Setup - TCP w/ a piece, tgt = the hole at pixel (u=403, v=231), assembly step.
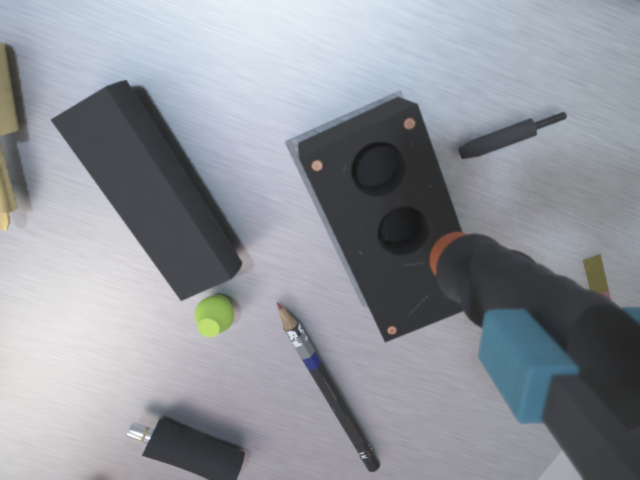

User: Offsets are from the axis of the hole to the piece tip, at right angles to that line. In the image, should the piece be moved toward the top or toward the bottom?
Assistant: Bottom

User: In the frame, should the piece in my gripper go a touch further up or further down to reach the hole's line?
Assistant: down

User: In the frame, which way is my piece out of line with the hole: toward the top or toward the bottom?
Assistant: top

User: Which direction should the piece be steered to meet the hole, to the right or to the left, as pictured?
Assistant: It should be steered to the left.

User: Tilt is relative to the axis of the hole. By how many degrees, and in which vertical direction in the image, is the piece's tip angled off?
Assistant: 10° down

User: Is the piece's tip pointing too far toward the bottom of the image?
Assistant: Yes
